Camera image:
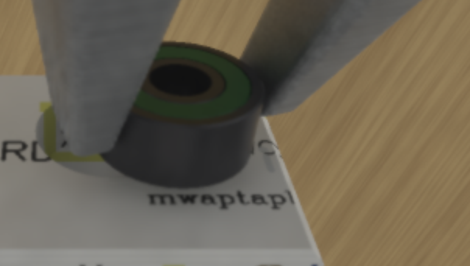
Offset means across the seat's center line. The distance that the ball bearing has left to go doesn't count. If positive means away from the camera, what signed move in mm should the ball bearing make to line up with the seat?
+4.3 mm

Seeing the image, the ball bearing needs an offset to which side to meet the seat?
The left

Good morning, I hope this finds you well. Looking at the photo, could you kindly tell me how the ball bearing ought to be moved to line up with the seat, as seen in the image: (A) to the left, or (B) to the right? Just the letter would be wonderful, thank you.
A

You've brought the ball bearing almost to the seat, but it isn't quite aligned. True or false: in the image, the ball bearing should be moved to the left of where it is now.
True
